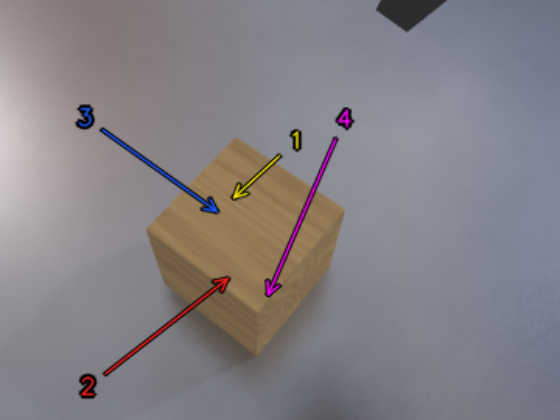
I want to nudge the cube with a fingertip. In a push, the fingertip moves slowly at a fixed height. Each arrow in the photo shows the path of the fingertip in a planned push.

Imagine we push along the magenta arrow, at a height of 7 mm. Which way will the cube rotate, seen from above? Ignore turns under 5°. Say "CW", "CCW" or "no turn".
CW
